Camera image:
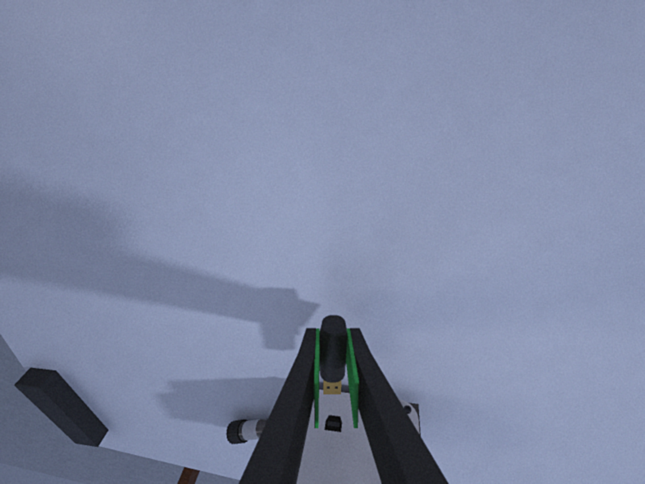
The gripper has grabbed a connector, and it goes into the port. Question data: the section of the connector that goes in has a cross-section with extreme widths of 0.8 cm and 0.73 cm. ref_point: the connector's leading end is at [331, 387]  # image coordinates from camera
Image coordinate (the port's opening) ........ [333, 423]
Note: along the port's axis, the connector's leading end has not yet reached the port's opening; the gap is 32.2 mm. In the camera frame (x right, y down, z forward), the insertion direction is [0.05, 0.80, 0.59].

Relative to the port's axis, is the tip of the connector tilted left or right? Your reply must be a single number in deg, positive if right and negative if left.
-3
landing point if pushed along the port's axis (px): [333, 421]
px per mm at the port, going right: 1.9
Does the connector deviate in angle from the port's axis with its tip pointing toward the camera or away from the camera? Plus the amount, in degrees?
toward, 1°
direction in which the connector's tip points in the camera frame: [0.00, 0.82, 0.58]
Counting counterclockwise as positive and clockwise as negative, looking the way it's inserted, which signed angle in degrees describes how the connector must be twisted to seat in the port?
-9°
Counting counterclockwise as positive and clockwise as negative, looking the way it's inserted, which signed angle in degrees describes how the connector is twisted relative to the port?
9°
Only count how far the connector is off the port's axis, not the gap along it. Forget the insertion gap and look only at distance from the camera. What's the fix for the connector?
Move it toward the camera.
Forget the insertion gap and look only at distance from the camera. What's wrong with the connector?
Too far from the camera.
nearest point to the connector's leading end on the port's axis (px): [331, 389]
